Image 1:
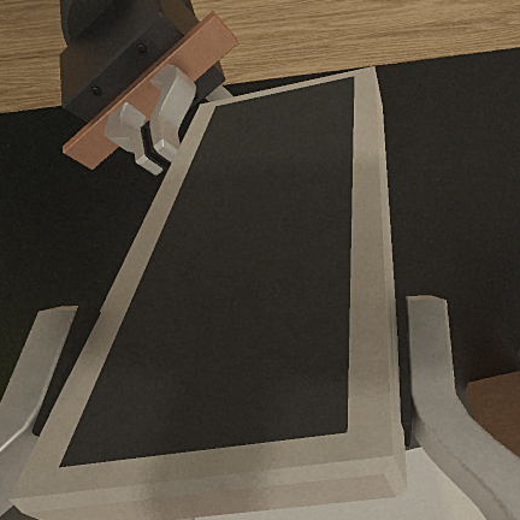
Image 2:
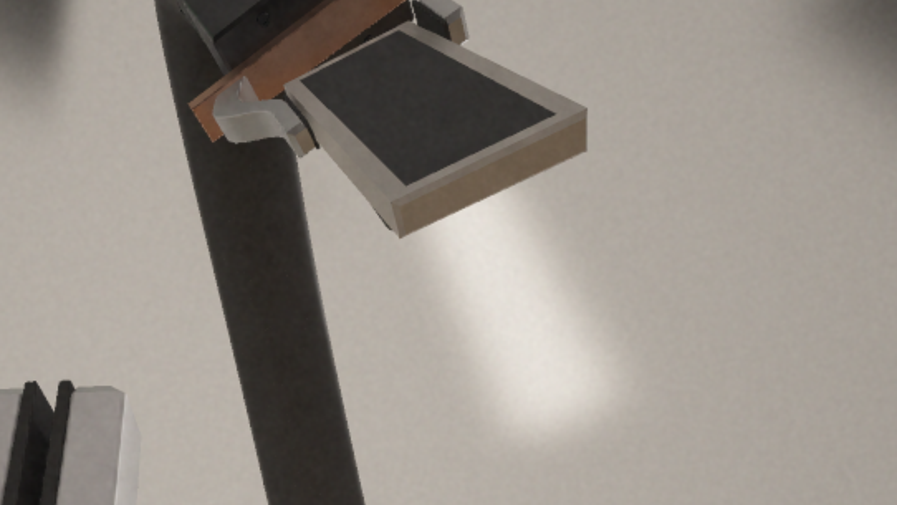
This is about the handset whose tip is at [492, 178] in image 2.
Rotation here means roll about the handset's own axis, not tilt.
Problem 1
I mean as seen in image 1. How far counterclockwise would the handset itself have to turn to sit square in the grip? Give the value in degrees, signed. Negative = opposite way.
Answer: -9

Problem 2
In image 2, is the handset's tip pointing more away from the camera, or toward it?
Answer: toward

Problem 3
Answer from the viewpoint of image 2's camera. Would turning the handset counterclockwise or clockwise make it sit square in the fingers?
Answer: counterclockwise

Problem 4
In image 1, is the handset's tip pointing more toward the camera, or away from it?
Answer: away
